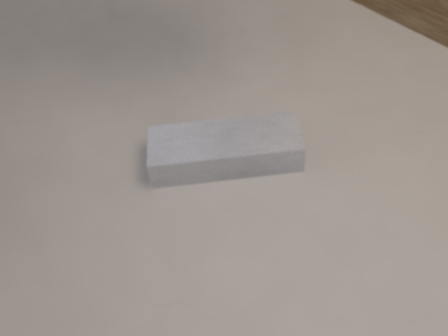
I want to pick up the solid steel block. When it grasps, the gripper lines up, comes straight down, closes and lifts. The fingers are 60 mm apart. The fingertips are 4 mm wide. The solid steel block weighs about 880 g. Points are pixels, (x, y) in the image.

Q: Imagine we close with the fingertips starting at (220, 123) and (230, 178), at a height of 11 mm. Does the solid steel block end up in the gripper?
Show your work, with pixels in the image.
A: Way in: clear.
The fingers overlap it by 13 mm from their tips.
Width at the pads: 42 mm
Once gripped, the pads press on it head-on.
Weight: about 880 g
Center of mass: (225, 148), 1 mm horizontally from the middle of where it's gripped
The pads can hold that.
Answer: Yes.
